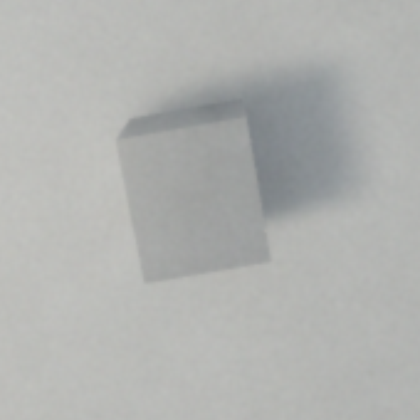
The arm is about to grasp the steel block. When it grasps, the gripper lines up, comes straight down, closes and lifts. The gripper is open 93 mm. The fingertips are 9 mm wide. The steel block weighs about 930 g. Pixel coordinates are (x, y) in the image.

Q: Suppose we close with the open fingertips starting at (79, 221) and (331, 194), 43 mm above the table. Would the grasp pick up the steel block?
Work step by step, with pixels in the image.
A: Way in: clear.
The fingers overlap it by 3 mm from their tips.
Width at the pads: 47 mm
Once gripped, the pads press on it head-on.
Weight: about 930 g
Center of mass: (196, 185), 3 mm horizontally from the middle of where it's gripped
The pads can hold that.
Answer: Yes.
